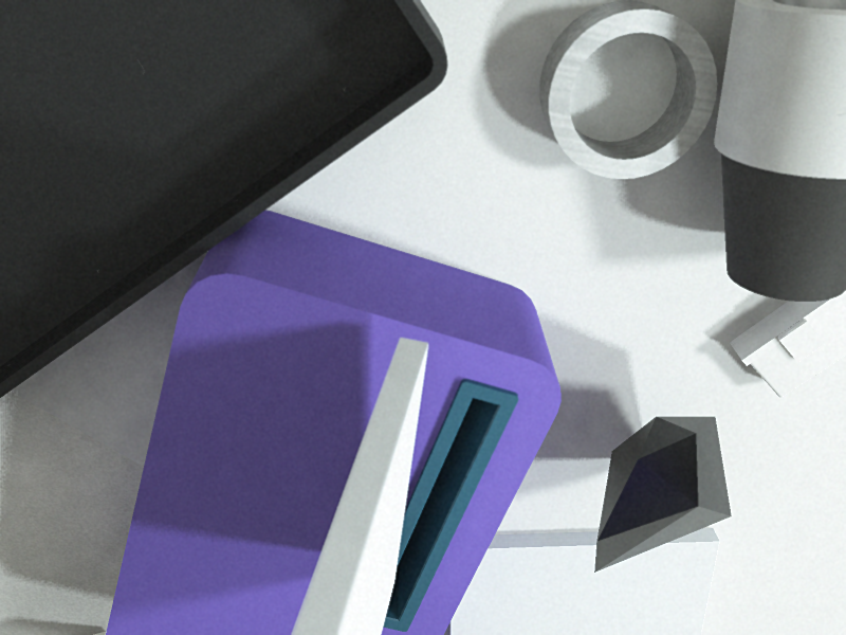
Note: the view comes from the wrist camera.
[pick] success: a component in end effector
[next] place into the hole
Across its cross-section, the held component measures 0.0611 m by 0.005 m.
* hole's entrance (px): (432, 519)
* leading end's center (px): (397, 471)
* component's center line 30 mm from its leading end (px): (360, 595)
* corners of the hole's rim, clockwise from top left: (472, 398), (498, 405), (398, 620), (375, 615)
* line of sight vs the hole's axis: 42°
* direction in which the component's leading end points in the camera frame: [0.18, -0.52, 0.84]
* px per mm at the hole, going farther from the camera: 3.7
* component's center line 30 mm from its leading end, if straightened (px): (396, 591)
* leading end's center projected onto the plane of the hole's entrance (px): (397, 453)

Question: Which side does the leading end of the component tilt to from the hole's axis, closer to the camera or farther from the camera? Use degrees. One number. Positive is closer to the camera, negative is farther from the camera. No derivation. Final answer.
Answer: 3

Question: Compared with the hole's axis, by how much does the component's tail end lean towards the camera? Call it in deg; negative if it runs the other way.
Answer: -3

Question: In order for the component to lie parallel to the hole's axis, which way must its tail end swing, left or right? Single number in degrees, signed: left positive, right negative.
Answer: -11

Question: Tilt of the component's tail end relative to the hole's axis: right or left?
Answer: left

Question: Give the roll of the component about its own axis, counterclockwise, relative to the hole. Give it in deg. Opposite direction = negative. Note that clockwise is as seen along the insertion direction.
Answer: 12

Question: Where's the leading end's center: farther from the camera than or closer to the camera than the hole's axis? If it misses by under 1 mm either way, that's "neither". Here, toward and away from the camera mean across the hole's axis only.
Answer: closer

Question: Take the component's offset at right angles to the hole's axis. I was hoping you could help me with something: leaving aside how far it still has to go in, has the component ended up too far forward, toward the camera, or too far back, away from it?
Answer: forward
